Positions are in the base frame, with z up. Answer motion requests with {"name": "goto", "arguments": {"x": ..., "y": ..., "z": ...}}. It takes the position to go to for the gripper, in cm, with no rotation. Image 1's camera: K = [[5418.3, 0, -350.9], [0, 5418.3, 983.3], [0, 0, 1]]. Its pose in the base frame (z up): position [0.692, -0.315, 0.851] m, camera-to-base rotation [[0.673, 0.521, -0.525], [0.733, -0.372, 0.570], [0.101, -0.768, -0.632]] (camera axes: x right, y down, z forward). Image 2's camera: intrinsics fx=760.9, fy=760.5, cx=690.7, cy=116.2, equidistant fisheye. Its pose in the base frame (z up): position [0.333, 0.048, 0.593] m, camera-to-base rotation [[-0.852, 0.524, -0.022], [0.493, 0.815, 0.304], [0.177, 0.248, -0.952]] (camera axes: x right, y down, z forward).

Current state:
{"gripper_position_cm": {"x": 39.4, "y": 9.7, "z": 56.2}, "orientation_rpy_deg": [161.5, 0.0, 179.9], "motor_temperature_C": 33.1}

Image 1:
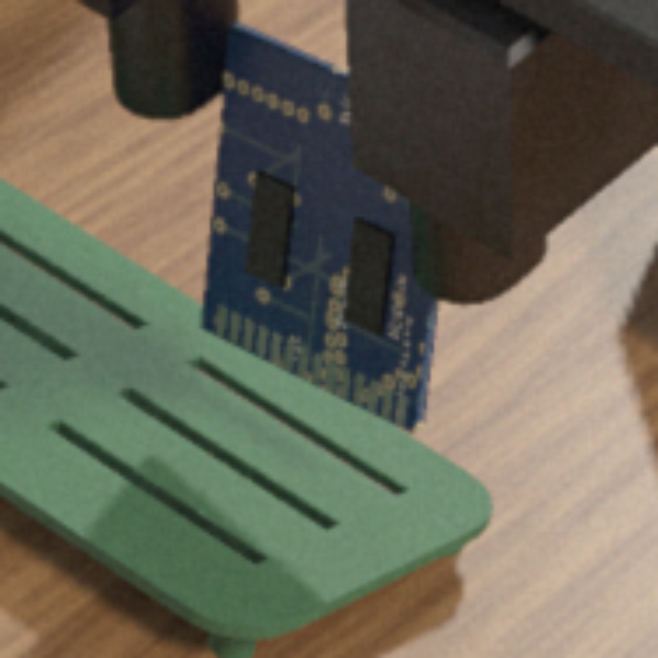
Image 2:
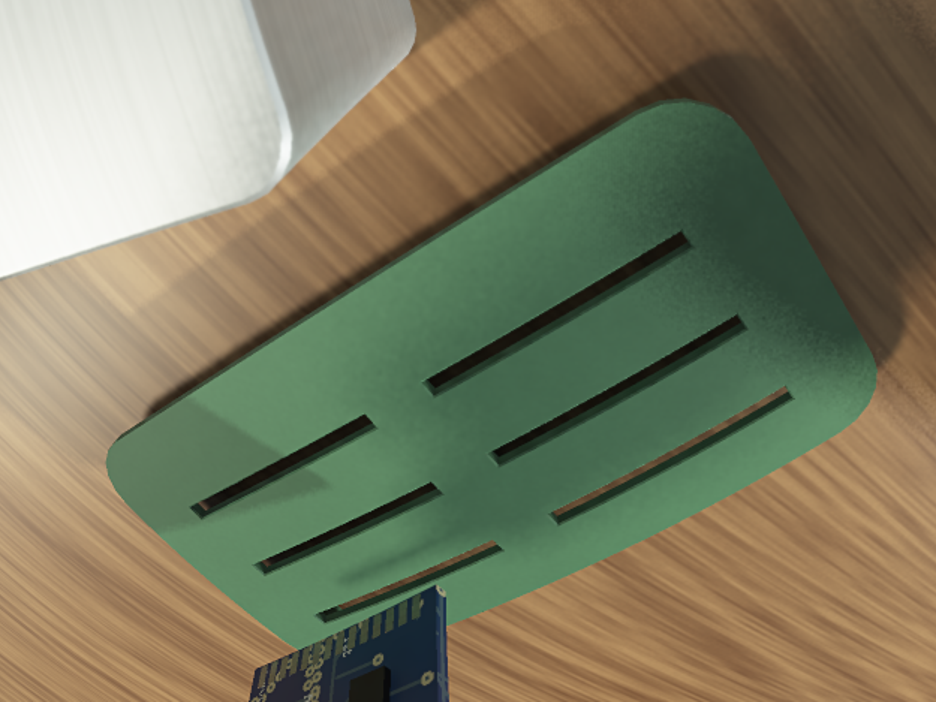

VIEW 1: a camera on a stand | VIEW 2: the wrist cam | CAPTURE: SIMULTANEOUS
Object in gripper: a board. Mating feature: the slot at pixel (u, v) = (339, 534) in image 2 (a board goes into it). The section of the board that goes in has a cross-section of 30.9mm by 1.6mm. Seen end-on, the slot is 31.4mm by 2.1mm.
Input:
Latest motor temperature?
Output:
33.1 C
